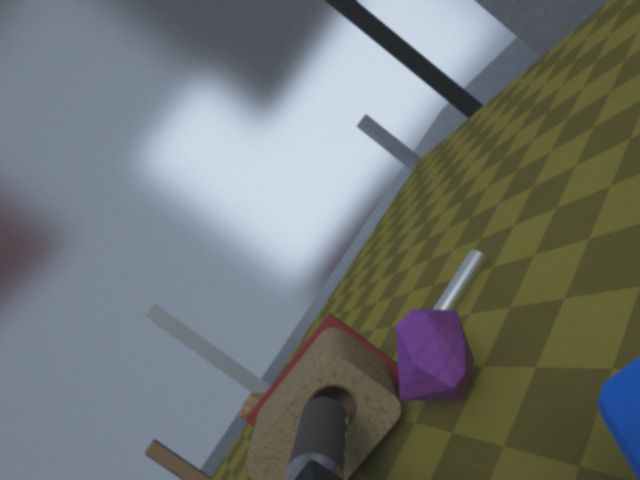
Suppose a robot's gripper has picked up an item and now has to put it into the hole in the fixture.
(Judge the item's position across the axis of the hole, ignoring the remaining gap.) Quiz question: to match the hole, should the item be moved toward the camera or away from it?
Away from it

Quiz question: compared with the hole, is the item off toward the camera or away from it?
Toward it

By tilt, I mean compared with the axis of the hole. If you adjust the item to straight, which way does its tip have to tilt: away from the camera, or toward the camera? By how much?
Away from the camera, 2 degrees

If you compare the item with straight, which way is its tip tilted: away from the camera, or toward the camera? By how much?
Toward the camera, 2 degrees

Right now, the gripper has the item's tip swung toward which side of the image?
Right

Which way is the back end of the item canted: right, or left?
It's canted left.

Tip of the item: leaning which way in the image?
Right

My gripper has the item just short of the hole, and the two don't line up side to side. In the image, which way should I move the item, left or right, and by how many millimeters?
Right, 4.3 mm
